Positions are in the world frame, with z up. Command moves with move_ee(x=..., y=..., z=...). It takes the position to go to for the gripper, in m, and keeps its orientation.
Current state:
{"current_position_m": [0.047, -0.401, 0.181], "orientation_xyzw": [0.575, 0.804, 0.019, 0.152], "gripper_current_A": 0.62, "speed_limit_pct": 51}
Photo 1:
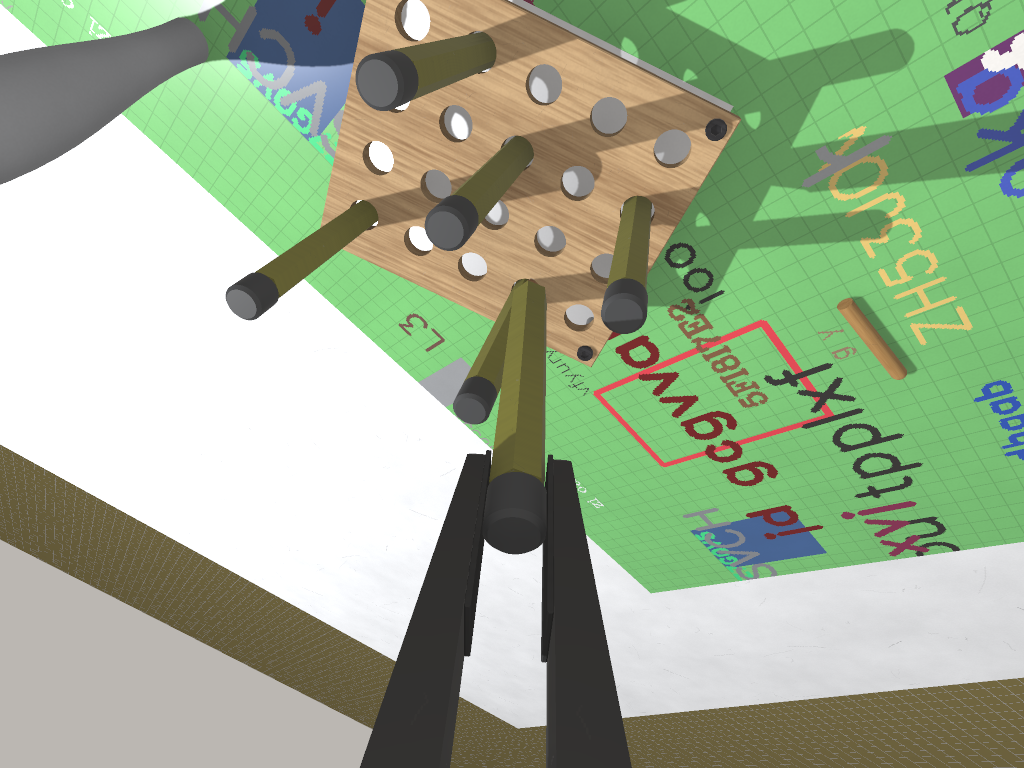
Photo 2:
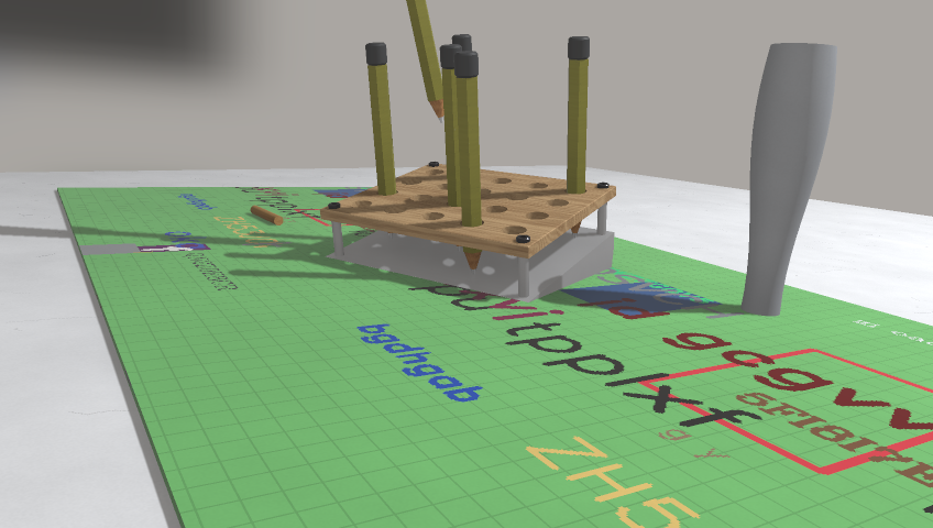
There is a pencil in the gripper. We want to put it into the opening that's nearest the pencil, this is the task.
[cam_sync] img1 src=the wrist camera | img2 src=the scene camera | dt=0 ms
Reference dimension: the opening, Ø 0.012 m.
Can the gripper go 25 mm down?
move_ee(x=0.047, y=-0.401, z=0.156)
